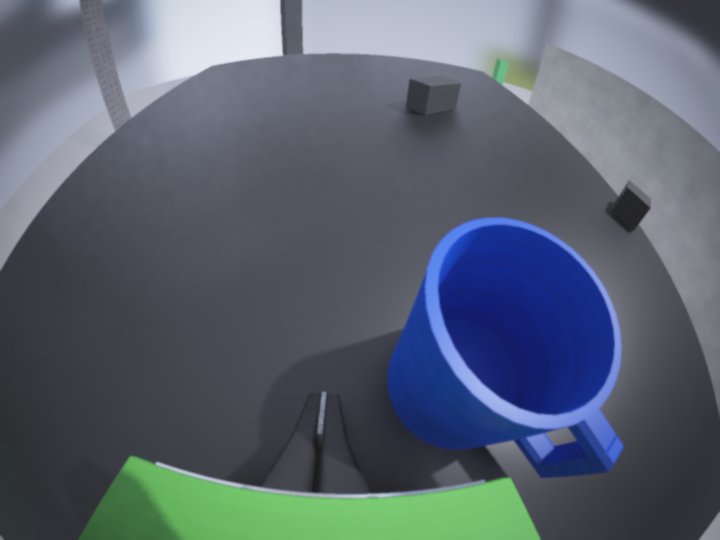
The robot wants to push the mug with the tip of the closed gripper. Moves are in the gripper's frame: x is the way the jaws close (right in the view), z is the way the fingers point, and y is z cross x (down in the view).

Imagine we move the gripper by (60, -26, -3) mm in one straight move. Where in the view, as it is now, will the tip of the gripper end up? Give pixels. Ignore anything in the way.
(463, 354)

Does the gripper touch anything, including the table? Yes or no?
Yes

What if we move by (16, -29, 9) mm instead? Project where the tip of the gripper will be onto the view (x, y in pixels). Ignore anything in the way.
(359, 335)
